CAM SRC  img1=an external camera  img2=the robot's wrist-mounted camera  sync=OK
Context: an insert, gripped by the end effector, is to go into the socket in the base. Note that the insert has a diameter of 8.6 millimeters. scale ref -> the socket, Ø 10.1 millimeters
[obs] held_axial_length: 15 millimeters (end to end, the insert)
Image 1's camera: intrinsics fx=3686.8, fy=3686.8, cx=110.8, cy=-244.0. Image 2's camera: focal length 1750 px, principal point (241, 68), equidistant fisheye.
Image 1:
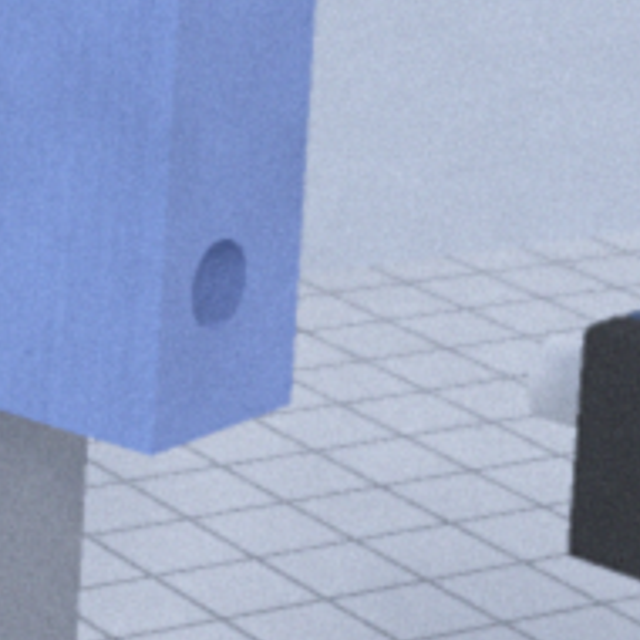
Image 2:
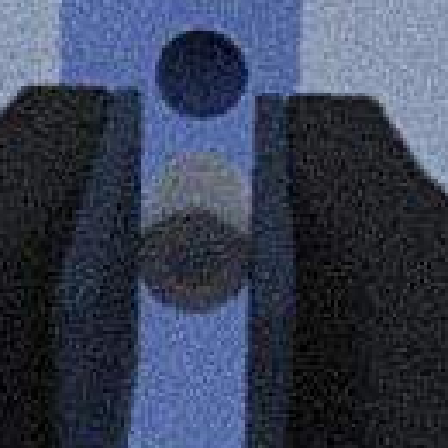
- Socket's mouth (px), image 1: (219, 284)
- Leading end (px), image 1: (549, 376)
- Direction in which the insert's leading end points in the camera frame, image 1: [-0.78, -0.13, 0.61]
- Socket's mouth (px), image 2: (201, 75)
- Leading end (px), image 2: (199, 200)
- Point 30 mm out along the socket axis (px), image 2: (191, 156)
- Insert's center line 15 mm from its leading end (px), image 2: (193, 262)
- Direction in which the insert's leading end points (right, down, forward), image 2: [0.01, -0.24, 0.97]
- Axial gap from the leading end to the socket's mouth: 42.5 mm
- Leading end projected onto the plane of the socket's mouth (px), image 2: (211, 76)
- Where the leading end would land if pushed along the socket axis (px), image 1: (213, 285)
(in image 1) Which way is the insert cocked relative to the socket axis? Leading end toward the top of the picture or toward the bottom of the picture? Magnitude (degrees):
0°
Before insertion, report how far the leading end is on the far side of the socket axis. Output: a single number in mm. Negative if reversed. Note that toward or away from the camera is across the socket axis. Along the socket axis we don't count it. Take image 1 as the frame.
-1.1
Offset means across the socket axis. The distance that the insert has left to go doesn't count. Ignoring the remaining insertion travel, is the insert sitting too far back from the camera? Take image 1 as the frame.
No.
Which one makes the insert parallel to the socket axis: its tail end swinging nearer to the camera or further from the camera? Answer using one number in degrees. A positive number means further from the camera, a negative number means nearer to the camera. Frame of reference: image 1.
0
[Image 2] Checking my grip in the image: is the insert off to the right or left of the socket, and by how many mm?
Right, 1.1 mm
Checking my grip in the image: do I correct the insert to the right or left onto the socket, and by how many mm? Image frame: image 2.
Left, 1.1 mm
